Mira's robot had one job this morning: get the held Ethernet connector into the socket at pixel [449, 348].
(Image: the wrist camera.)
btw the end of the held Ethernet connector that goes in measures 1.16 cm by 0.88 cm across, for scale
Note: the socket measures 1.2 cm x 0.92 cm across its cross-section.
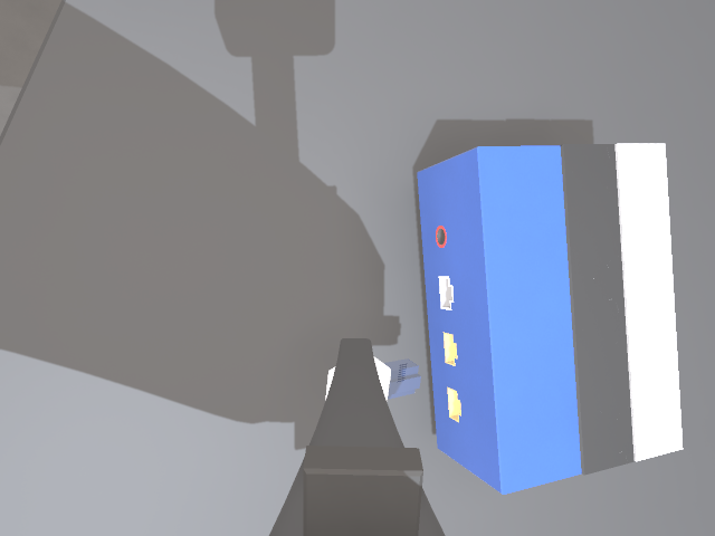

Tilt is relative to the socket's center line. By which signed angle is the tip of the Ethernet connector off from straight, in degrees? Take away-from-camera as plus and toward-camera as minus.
+14°
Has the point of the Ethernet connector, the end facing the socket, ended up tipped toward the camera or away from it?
Away from it
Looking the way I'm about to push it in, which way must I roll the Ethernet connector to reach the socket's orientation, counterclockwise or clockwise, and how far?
Counterclockwise, 17°.
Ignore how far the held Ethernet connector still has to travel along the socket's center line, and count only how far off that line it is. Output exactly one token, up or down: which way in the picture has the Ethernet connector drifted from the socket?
down
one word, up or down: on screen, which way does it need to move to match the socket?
up
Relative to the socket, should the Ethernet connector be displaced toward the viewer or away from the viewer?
Away from the viewer
